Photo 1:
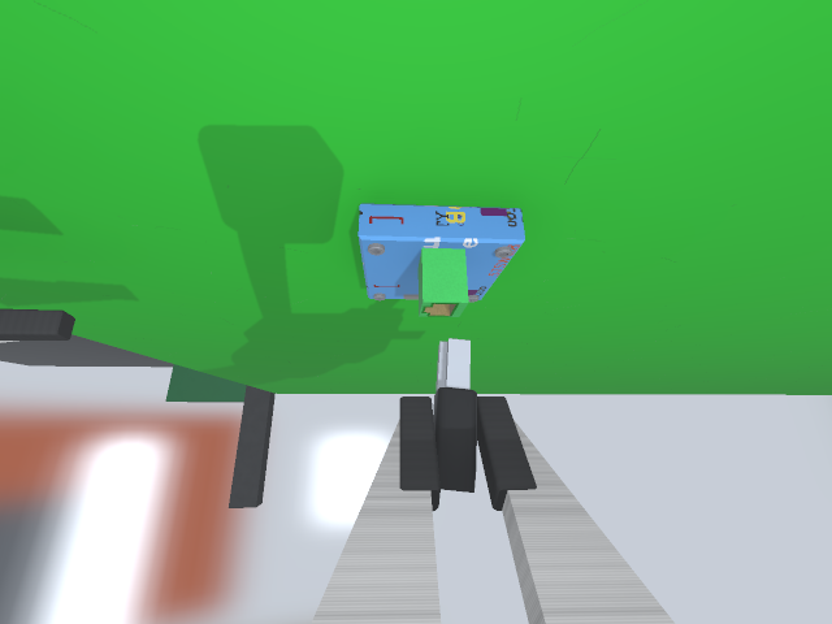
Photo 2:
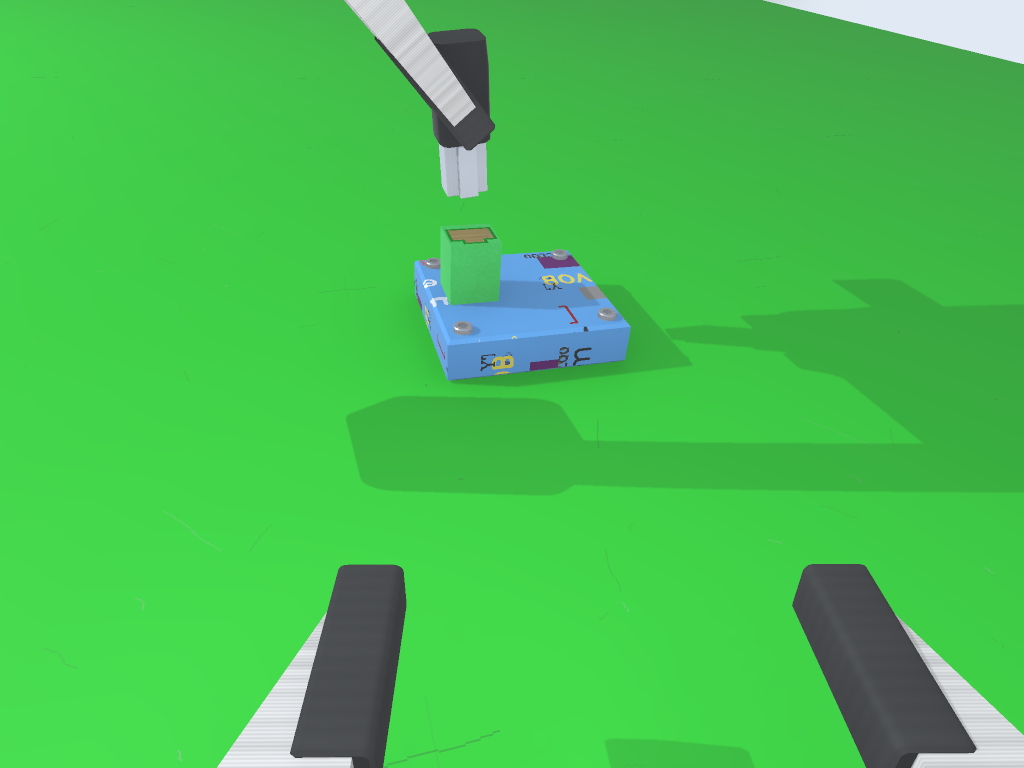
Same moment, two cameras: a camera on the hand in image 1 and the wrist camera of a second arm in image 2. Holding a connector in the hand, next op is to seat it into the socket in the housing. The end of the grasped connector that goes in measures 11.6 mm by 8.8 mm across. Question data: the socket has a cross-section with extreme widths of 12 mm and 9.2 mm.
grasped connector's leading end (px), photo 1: (456, 345)
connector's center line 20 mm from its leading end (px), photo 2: (460, 119)
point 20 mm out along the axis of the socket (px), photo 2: (472, 165)

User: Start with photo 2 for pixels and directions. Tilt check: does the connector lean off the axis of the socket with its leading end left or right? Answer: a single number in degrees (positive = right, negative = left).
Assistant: 4
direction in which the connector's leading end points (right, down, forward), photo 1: [0.10, -0.90, 0.42]
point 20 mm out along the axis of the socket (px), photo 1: (444, 370)
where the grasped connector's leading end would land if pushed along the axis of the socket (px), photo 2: (463, 229)
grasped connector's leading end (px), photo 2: (464, 189)
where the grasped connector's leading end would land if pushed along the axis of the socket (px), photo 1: (455, 309)

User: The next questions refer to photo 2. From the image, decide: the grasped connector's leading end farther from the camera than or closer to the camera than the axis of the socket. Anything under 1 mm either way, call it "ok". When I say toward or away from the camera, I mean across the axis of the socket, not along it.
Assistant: farther

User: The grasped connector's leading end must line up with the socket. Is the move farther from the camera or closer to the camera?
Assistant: closer

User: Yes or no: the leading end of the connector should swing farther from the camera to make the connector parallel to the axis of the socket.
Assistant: no

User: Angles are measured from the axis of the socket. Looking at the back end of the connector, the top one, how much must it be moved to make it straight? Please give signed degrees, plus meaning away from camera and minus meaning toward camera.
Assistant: +7°

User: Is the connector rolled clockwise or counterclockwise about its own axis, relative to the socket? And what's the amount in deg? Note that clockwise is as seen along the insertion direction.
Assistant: 2° counterclockwise

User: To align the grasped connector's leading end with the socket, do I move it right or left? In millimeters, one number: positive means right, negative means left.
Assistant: 2.1
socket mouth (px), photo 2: (470, 234)
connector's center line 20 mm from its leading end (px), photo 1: (454, 410)
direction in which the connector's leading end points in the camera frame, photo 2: [0.00, 0.74, 0.67]
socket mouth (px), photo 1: (442, 309)

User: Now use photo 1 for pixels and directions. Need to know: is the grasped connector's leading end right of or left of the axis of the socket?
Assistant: right

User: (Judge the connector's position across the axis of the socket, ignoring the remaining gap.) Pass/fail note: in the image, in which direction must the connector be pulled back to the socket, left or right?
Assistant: Left
